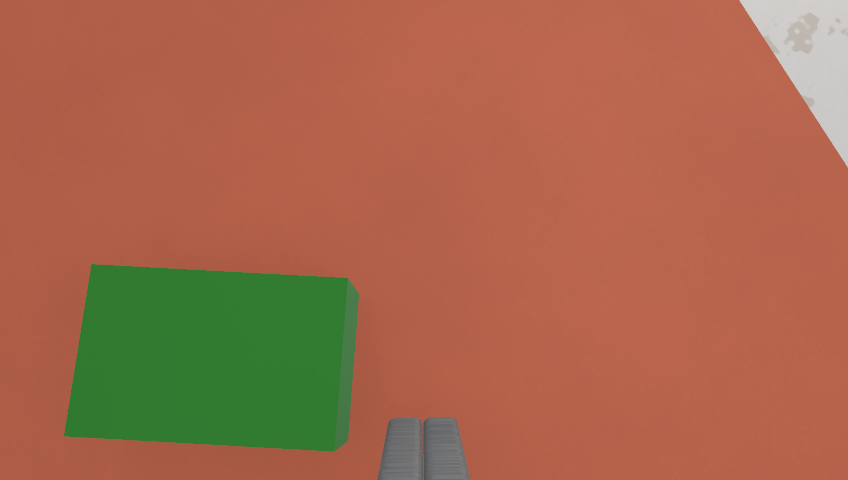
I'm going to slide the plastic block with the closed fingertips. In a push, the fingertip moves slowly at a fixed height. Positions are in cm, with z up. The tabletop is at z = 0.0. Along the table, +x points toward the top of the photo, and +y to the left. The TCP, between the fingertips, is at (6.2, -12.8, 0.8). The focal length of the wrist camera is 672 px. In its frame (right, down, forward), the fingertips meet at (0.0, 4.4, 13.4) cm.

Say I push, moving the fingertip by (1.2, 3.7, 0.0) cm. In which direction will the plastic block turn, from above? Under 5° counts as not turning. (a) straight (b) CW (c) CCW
b
